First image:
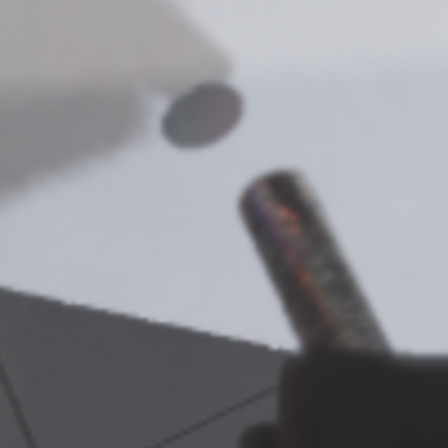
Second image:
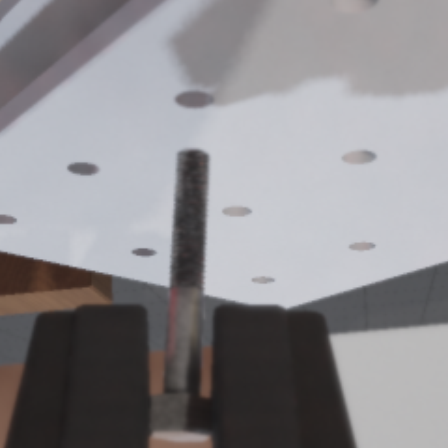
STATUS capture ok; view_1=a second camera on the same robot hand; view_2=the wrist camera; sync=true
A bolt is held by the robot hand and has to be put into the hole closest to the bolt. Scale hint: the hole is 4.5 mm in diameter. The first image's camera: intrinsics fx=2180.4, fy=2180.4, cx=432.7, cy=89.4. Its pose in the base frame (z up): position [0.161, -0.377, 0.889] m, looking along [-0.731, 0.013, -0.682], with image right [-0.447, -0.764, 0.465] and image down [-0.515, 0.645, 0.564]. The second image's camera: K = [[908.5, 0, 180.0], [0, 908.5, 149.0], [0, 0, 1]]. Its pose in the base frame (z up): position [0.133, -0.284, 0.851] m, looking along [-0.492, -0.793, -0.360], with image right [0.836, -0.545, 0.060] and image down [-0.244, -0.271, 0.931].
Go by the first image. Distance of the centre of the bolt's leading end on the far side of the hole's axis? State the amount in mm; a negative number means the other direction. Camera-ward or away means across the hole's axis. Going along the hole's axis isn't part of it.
0
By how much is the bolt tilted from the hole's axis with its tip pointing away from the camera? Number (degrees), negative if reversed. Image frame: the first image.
-1
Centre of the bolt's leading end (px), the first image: (273, 193)
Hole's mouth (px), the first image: (203, 116)
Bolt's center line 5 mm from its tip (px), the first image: (307, 267)
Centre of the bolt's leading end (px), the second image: (193, 155)
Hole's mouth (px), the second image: (194, 99)
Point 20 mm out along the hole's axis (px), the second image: (191, 267)
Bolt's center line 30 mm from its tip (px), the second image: (180, 426)
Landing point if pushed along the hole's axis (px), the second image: (194, 105)
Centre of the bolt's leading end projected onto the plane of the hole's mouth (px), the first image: (228, 110)
